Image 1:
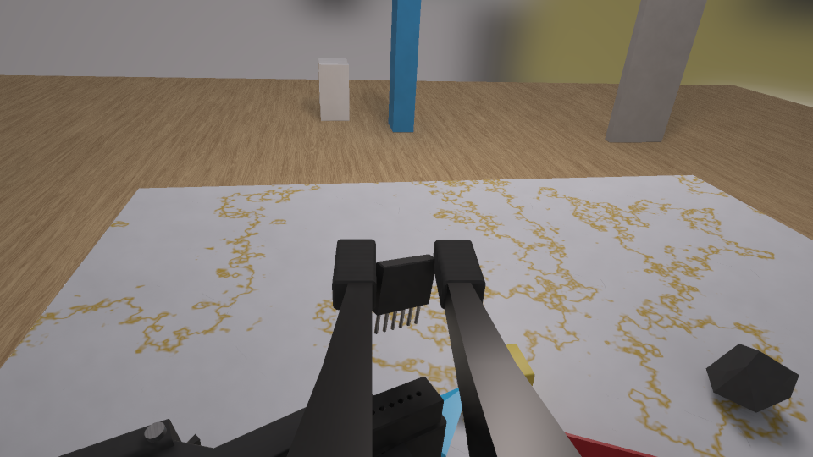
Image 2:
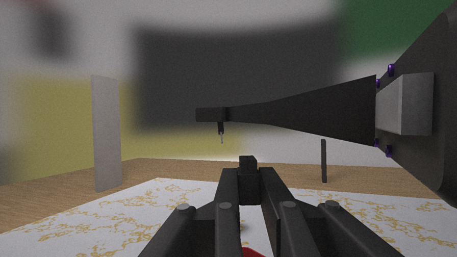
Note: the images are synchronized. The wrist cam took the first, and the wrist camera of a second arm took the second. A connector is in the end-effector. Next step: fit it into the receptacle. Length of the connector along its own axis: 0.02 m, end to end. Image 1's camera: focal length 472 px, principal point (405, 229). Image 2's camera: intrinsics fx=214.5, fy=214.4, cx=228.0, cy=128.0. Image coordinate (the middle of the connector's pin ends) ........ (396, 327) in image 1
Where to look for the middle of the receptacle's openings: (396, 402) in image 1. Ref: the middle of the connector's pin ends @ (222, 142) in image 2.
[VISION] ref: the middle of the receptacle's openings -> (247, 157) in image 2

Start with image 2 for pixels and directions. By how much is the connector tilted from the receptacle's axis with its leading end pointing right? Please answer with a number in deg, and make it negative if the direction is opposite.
4.0
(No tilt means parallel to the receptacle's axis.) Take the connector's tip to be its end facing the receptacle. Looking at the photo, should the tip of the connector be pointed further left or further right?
It should be pointed further left.
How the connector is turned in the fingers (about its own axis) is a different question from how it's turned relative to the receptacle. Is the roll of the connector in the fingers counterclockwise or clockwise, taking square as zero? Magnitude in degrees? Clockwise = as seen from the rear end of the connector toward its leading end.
Counterclockwise, 31.1°
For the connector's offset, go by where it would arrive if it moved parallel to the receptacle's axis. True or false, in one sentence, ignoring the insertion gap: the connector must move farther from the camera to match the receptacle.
False, it must not move farther from the camera.
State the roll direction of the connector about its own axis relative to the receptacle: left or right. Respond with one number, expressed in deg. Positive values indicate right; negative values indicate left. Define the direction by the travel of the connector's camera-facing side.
4.0
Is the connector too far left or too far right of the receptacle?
left
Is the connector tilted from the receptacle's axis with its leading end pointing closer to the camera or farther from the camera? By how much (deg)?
Closer, 7.4°
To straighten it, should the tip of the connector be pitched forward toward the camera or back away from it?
The tip should be pitched back away from the camera.
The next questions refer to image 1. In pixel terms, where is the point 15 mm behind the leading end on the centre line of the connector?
(405, 276)
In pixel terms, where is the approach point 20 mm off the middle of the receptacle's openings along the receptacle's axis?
(402, 337)
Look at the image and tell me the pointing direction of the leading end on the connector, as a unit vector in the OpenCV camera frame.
[-0.15, 0.93, 0.35]
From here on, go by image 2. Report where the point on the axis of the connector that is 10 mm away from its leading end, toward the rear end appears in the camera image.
(220, 127)
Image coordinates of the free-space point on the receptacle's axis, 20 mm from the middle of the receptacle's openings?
(246, 123)
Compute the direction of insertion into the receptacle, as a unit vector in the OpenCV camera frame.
[0.03, 1.00, -0.01]
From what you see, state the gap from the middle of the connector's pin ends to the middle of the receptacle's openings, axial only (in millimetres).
8.6 mm
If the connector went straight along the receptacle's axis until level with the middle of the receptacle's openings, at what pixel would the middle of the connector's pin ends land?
(222, 156)
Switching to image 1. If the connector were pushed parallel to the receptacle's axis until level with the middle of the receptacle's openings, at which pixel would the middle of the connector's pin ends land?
(394, 352)
